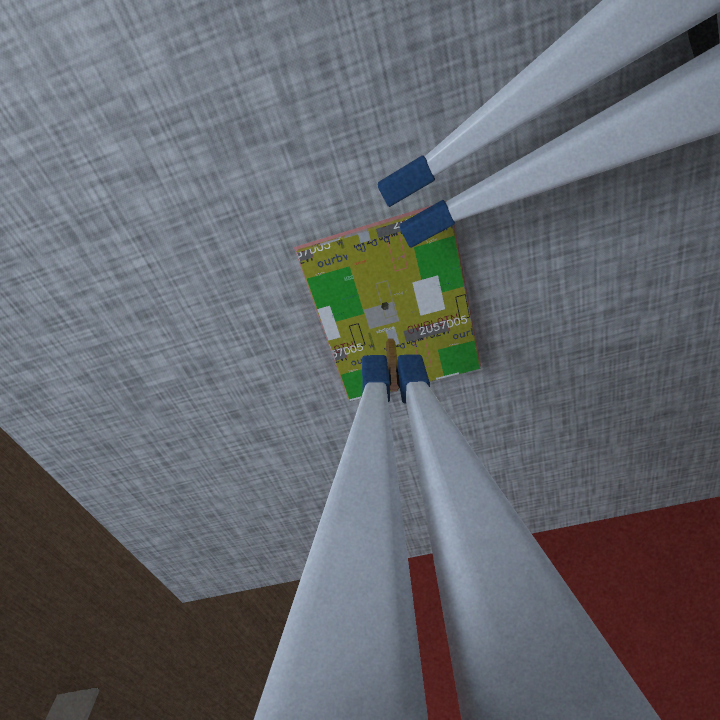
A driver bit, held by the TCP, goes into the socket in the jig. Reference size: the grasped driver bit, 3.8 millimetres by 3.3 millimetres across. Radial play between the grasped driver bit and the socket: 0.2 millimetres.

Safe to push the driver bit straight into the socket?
Not yet. Turn the driver bit 16 degrees anticlockwise, as seen from its rear end. Then slide it straight in.
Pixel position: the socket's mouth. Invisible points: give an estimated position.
(385, 306)
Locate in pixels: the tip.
(390, 342)
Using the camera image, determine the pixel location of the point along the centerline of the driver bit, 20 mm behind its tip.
(392, 366)
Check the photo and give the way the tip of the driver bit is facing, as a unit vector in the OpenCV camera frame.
[0.03, -0.47, 0.88]
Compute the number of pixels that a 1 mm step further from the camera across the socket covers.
2.0
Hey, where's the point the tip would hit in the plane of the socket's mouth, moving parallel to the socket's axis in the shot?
(385, 306)
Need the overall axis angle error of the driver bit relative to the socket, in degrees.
2
